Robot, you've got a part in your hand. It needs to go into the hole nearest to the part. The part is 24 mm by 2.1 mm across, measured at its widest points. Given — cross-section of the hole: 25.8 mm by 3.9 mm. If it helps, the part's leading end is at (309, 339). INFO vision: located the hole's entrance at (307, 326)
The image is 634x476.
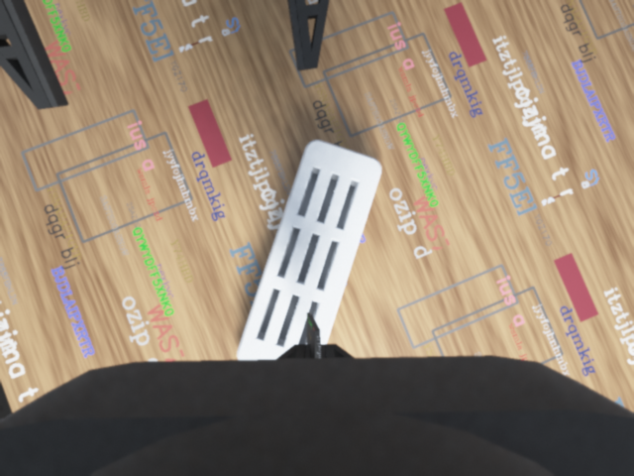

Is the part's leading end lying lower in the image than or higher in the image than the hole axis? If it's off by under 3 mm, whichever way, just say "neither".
neither

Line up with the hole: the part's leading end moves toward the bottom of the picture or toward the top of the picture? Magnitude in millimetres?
up, 2 mm

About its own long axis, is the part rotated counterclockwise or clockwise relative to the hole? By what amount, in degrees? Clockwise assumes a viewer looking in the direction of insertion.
counterclockwise, 19.0°

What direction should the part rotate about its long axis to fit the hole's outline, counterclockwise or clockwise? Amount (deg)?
clockwise, 19.0°

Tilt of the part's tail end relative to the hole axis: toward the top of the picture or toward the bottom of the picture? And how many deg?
down, 1.8°

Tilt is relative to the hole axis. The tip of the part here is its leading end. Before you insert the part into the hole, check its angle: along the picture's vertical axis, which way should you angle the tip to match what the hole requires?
Down

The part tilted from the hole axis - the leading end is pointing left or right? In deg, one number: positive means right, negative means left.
-5.4

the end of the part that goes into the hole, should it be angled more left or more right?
right
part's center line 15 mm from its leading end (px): (312, 349)
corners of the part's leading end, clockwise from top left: (306, 312), (311, 312), (311, 365), (307, 365)
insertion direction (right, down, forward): [-0.03, 0.05, 1.00]

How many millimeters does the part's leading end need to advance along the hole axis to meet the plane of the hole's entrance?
Hard to tell when looking along the axis: about 11 to 30 mm. A look from the side would settle it.
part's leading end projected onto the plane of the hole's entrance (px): (308, 331)
